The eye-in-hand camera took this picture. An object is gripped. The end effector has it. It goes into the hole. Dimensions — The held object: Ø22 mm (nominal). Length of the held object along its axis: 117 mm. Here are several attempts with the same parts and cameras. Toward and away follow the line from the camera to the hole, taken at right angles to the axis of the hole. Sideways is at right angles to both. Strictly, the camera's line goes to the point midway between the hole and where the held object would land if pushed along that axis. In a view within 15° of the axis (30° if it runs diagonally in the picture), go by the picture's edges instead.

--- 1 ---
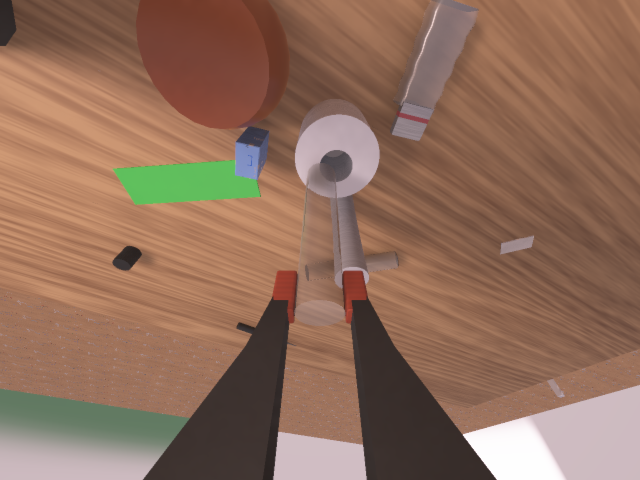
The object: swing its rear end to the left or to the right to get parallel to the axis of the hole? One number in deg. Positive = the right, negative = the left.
1
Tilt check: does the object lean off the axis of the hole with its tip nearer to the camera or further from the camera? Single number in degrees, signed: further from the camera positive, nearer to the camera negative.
-5
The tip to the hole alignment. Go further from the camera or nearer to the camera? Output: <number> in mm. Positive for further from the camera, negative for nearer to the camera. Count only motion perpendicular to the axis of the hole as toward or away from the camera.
-5.8
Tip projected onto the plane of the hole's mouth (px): (321,174)
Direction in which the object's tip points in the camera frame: [0.01, -0.70, 0.72]
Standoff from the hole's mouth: 1.0 mm

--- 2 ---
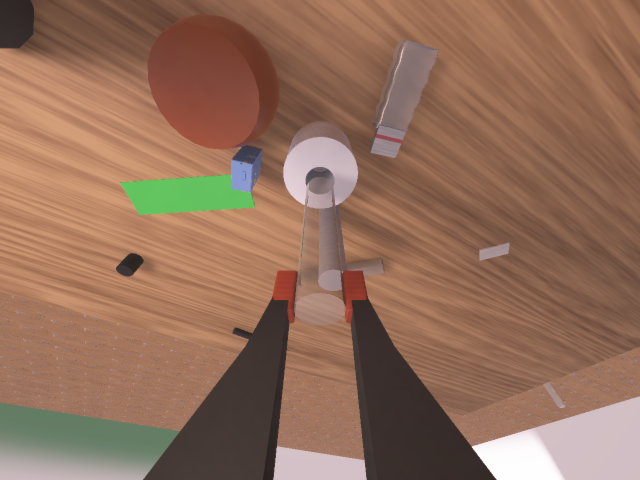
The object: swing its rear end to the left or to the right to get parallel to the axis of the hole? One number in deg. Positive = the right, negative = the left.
0
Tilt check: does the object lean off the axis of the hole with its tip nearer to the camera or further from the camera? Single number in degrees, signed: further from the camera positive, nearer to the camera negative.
0
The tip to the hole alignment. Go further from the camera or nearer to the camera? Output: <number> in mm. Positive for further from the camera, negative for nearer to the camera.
0.0
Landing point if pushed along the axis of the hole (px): (320,181)
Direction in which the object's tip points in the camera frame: [0.00, -0.60, 0.80]
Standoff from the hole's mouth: 15.8 mm

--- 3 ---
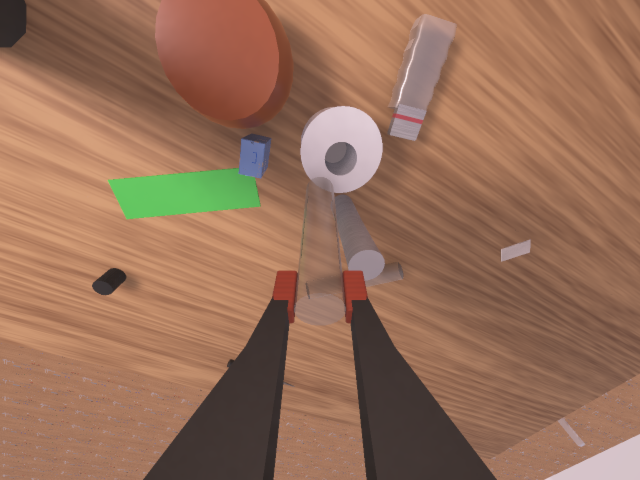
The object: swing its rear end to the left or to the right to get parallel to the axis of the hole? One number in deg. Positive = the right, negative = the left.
4
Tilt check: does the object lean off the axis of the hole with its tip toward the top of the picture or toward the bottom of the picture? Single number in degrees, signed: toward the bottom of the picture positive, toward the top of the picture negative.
-9
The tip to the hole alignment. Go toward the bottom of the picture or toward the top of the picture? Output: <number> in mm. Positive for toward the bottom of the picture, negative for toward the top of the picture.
-22.8
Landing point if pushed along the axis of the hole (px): (319,188)
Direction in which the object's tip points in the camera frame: [0.00, -0.60, 0.80]
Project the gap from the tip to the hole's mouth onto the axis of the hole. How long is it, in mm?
Can't tell exactly when looking along the axis: probably 0 to 20 mm. A look from the side would settle it.

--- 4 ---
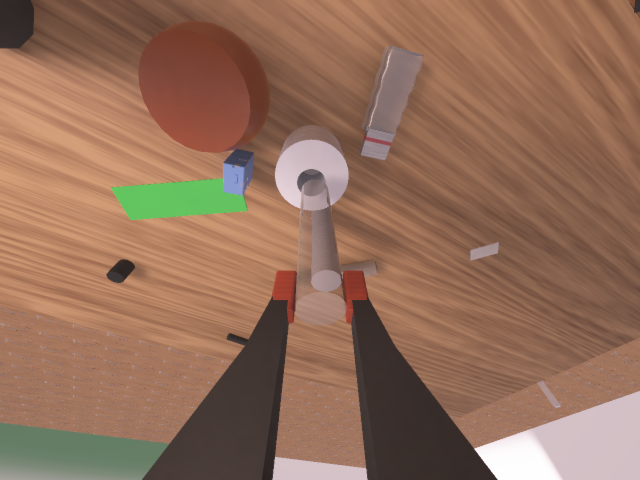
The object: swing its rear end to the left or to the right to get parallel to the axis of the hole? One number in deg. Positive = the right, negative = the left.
-1
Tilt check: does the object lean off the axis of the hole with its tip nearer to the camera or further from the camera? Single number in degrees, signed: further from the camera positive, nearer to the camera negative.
0
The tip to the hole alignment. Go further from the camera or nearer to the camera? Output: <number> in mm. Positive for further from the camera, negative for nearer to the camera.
0.1
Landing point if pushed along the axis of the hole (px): (314,183)
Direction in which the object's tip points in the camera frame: [-0.04, -0.59, 0.81]
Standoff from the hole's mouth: 17.5 mm

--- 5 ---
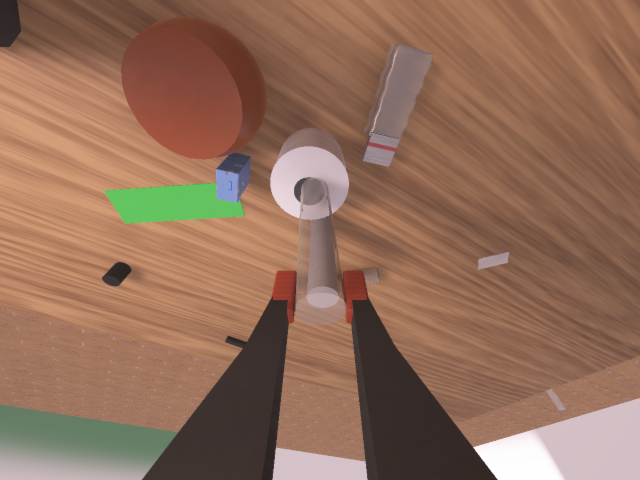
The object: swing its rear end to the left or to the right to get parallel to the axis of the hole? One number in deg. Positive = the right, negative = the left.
-2
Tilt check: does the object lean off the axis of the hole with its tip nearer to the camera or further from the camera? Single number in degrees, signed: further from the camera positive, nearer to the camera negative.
0
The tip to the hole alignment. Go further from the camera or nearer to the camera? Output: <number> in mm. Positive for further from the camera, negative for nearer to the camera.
2.5
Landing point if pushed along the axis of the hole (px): (314,189)
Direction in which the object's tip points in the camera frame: [-0.04, -0.60, 0.80]
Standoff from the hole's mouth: 0.9 mm

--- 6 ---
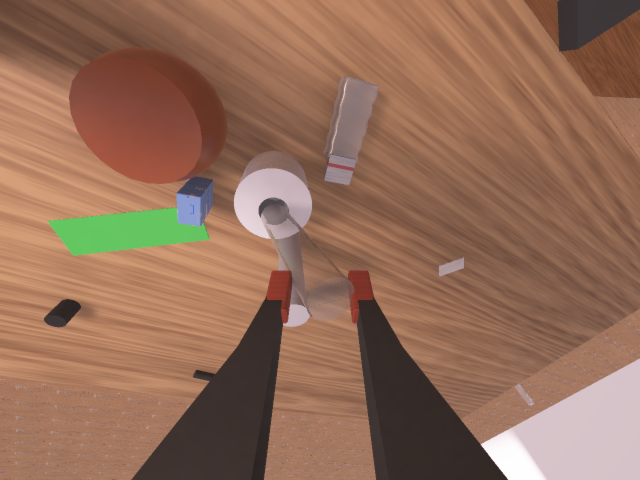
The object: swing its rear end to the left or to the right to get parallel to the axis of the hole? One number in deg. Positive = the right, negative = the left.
-12
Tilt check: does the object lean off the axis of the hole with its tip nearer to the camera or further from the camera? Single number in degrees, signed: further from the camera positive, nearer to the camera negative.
10
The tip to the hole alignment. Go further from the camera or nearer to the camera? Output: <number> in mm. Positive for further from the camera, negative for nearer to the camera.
-3.2
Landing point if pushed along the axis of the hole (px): (274,215)
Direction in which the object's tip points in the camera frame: [-0.36, -0.38, 0.85]
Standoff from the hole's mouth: 2.9 mm

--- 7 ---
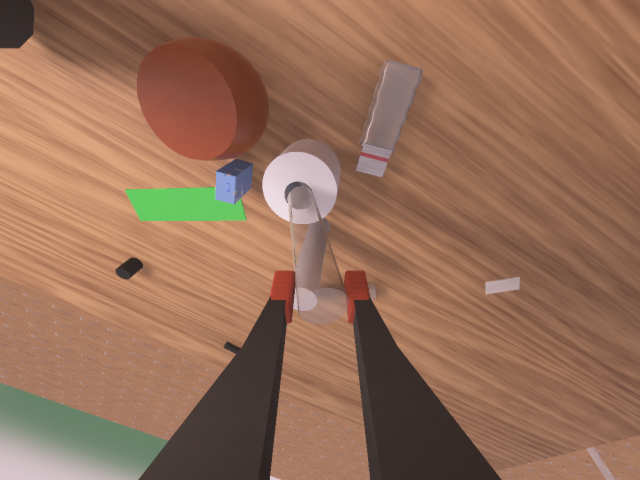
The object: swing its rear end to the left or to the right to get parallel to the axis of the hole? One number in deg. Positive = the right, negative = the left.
-14
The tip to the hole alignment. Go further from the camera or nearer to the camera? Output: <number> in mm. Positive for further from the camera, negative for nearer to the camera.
1.7
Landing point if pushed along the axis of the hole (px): (302,195)
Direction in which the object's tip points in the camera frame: [-0.15, -0.53, 0.83]
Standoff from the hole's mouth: 6.1 mm

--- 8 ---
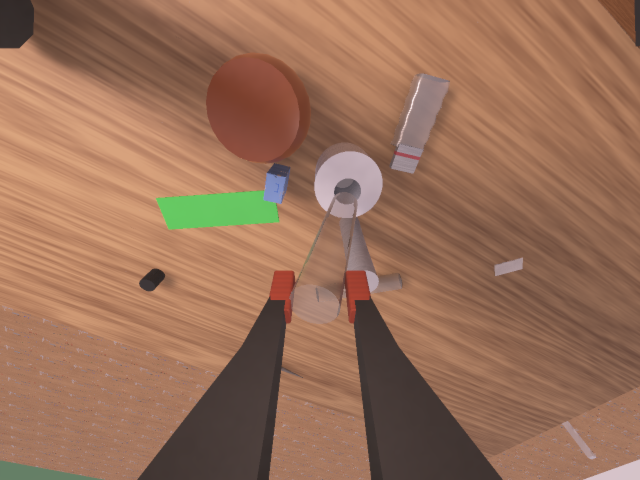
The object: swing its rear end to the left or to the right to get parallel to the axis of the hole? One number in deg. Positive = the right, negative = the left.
11
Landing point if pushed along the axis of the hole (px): (341,192)
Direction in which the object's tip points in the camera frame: [0.19, -0.48, 0.85]
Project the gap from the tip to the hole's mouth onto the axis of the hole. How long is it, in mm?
Can't tell exactly from this far: probably 27 to 51 mm. A closer look would settle it.
